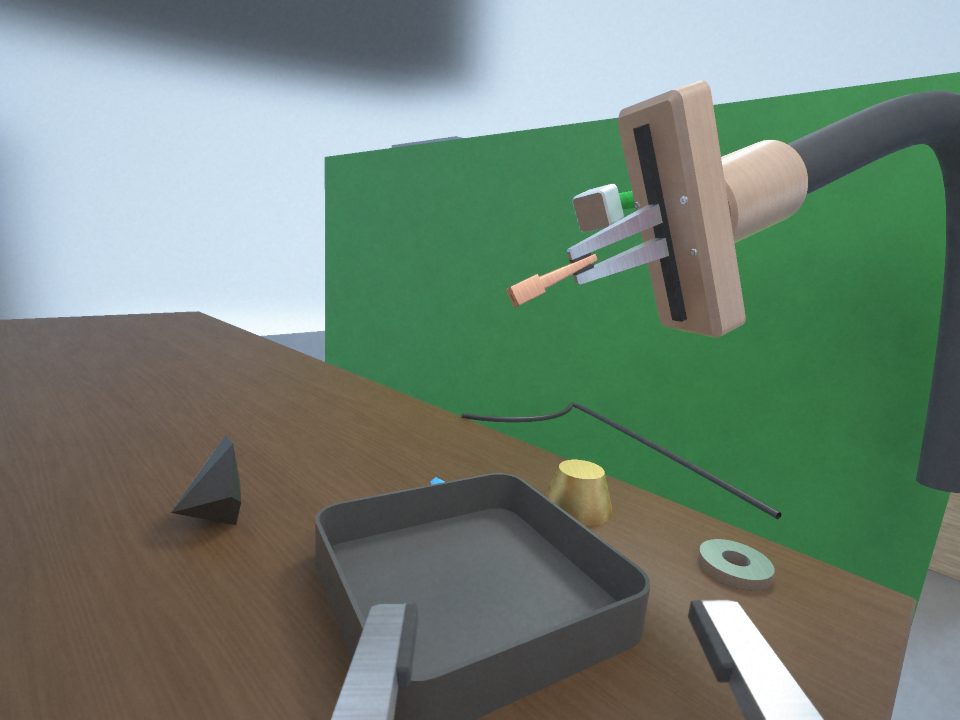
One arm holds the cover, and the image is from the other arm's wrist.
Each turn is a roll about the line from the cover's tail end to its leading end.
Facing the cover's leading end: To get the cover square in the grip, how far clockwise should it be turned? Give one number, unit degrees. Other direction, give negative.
+16
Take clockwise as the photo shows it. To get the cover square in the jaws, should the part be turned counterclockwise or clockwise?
Clockwise
